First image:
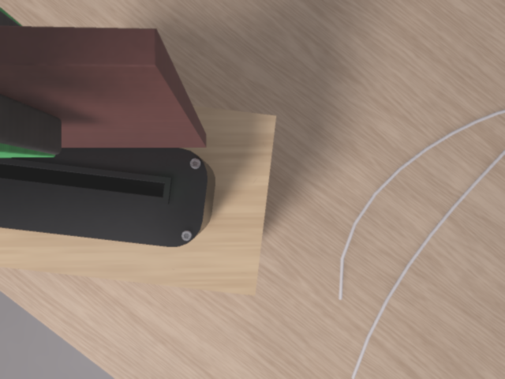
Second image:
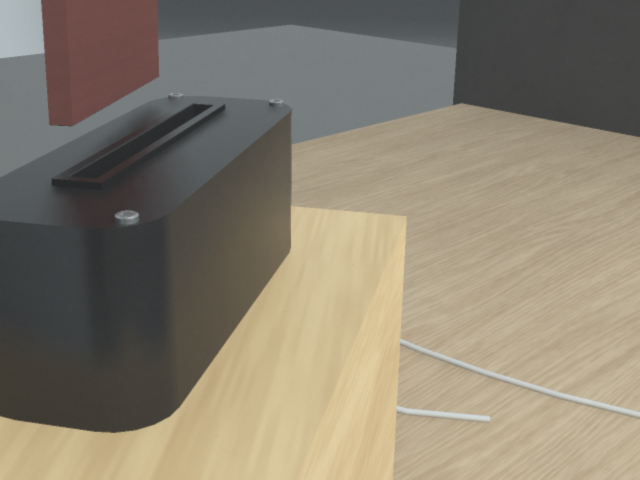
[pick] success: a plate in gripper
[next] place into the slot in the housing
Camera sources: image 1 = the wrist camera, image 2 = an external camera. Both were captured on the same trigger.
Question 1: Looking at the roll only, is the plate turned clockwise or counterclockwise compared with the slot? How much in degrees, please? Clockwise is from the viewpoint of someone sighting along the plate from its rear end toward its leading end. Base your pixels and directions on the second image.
counterclockwise, 7°
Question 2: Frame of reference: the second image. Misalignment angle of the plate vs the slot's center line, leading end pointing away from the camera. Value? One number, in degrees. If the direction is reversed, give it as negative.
-1
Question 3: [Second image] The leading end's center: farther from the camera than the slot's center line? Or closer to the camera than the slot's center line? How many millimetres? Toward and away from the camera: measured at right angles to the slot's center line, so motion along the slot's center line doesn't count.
farther, 20.8 mm
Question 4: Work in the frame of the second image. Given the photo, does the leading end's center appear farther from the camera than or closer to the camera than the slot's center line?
farther
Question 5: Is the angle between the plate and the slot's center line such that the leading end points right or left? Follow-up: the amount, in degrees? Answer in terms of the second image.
left, 1°
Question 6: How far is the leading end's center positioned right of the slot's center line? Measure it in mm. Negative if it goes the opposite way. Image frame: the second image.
-8.6
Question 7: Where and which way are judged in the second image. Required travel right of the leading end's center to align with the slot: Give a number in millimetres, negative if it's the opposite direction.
8.6
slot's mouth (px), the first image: (76, 179)
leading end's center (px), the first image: (116, 141)
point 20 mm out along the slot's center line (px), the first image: (45, 177)
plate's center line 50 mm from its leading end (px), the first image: (37, 108)
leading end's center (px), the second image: (112, 97)
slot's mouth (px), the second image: (152, 135)
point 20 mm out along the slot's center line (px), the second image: (147, 45)
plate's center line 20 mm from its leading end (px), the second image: (108, 13)
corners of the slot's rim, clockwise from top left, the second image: (68, 176), (193, 103), (213, 105), (95, 178)
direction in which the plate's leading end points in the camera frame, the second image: [-0.03, 0.95, 0.33]
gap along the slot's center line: 4.5 mm
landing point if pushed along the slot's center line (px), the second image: (113, 115)
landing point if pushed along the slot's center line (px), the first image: (120, 142)
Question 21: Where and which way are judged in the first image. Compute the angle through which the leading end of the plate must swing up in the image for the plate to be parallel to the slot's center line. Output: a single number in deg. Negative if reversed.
0
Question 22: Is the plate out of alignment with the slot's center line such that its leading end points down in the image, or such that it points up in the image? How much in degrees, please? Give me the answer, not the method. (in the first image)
0°
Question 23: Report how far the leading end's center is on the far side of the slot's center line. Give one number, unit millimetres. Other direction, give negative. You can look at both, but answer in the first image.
-13.6
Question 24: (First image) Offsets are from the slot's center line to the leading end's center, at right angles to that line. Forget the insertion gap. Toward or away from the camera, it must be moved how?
Away from the camera
